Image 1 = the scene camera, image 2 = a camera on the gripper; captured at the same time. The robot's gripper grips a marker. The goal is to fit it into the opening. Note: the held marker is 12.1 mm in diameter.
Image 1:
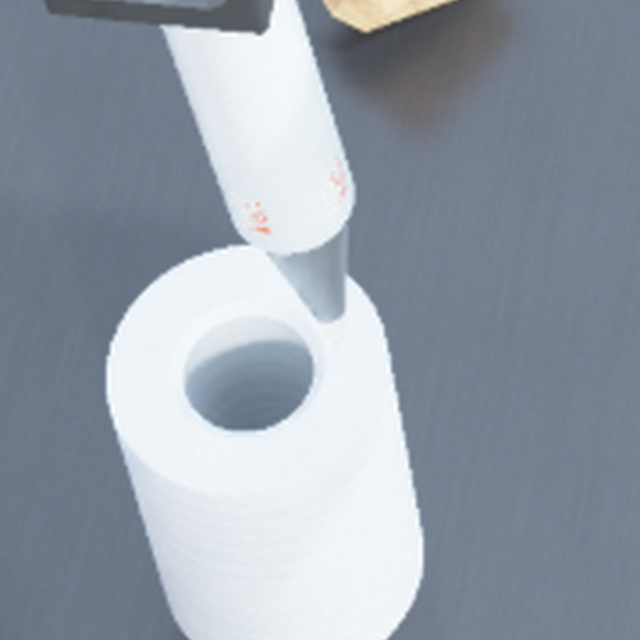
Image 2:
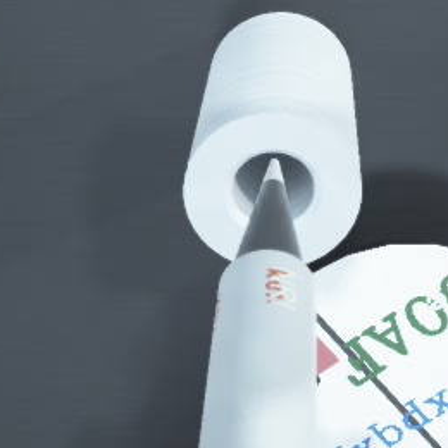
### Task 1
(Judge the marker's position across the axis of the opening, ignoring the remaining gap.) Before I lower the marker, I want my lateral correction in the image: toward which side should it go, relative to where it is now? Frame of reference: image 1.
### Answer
The left.
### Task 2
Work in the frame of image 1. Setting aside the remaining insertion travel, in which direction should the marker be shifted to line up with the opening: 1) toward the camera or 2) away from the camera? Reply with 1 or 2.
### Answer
2
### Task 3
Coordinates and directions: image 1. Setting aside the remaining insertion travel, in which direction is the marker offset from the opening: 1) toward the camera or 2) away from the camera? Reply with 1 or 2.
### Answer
1
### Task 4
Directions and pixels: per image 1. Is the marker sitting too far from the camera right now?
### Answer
No
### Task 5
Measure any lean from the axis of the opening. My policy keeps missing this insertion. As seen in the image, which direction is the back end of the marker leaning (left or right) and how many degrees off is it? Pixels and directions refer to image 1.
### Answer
Left, 4 degrees
